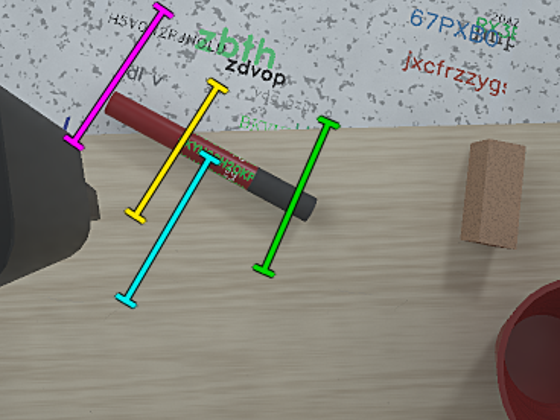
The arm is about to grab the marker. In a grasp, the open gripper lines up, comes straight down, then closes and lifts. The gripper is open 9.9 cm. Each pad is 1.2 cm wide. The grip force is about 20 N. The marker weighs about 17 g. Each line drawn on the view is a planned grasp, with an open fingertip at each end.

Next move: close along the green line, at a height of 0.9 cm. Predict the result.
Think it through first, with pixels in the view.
Open fingertips: (263, 270) and (328, 122)
Way in: clear.
The fingers overlap it by 0.7 cm from their tips.
Width at the pads: 1.5 cm
Once gripped, the pads press on it about 5° from head-on.
Weight: about 17 g
Center of mass: (209, 155), 5.9 cm horizontally from the middle of where it's gripped
The pads can hold that.
Answer: It's held firmly, and lifts cleanly.
